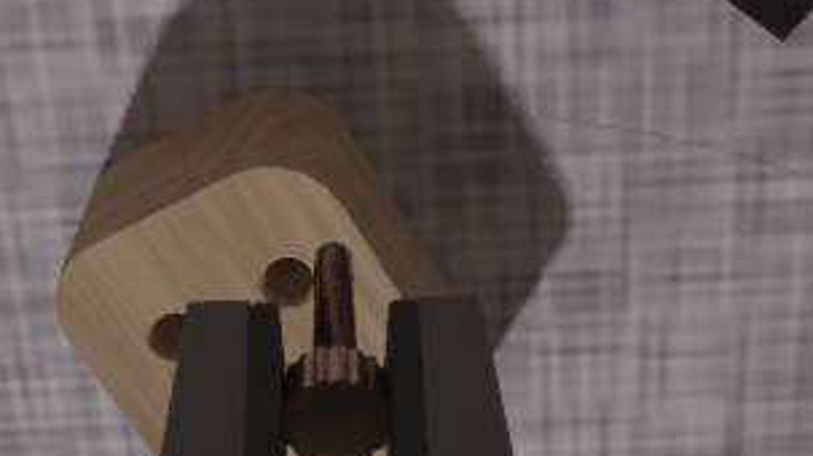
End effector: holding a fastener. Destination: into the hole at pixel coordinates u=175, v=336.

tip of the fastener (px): (333, 257)
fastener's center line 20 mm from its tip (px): (335, 407)
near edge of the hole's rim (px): (177, 316)
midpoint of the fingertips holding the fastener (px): (334, 341)
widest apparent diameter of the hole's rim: 49 px
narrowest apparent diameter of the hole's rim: 41 px
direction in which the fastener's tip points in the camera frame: [-0.01, -0.39, 0.92]
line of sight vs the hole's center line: 38 deg
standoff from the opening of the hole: 9.5 mm
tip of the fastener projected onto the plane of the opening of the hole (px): (334, 206)
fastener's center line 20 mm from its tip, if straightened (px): (329, 393)
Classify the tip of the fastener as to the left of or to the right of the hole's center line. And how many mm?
right, 15.3 mm
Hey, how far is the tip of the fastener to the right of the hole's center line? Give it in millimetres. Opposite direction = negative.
+15.3
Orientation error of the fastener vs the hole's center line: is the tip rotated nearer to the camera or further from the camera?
nearer
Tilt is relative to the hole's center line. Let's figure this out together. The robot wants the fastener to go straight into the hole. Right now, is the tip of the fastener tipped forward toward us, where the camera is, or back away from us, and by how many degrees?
Forward toward us, 4 degrees.
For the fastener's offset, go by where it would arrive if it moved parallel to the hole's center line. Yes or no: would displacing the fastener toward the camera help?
No
